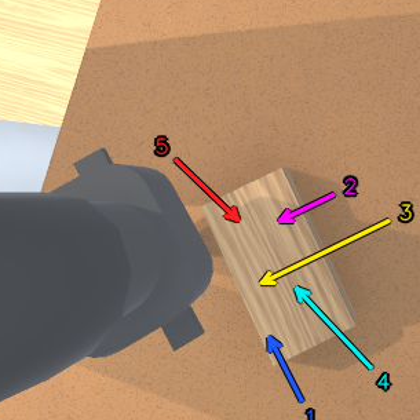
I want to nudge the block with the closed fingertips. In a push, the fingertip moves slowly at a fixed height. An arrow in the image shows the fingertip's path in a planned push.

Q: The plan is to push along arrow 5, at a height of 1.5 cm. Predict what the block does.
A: It slides along with almost no turn.
